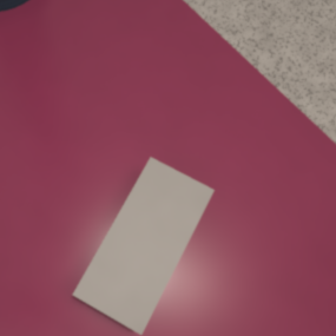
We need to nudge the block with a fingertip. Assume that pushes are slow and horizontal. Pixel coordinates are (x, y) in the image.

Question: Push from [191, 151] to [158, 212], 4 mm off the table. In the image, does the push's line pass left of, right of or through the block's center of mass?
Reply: Through it

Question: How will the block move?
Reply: It slides along with almost no turn.
